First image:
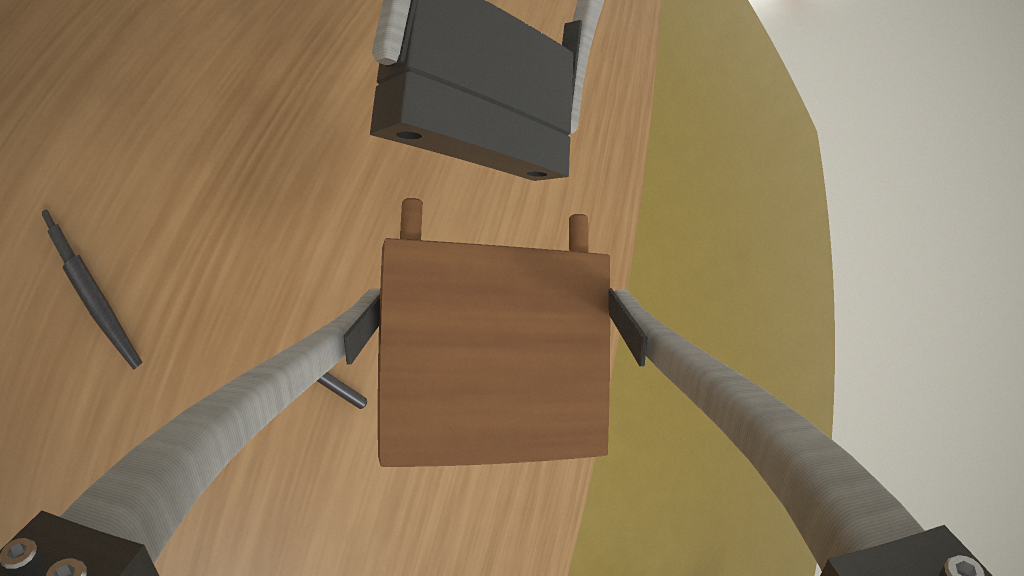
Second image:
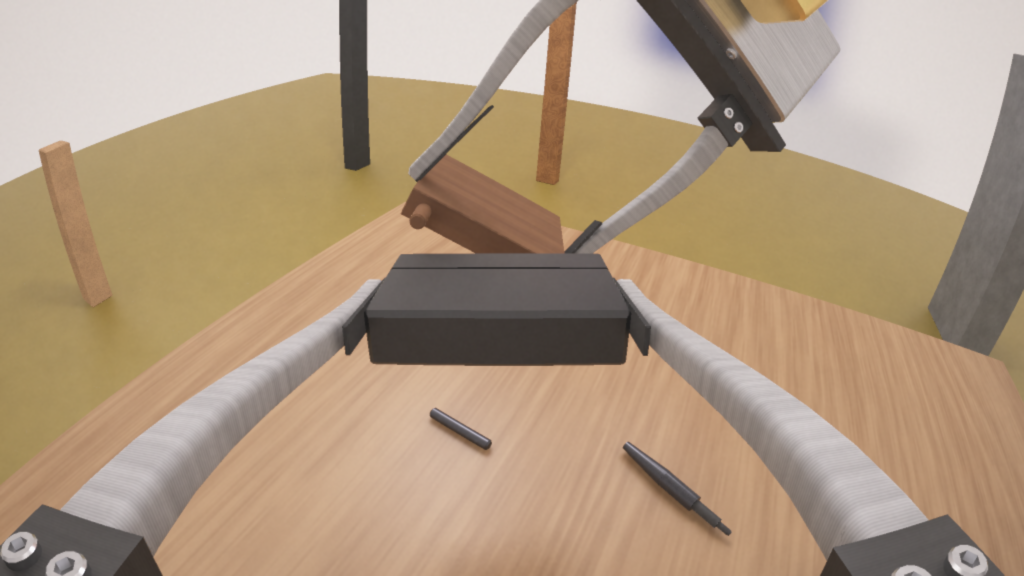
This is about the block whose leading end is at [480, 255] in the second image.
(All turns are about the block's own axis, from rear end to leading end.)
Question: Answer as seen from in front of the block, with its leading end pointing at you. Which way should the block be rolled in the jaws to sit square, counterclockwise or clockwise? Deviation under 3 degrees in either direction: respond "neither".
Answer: Clockwise
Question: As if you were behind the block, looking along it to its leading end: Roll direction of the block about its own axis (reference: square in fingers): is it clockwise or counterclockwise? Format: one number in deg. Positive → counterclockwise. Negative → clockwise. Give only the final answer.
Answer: -17
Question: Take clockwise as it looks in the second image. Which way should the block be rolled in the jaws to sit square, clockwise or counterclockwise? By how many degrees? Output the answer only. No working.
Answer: 17 degrees clockwise
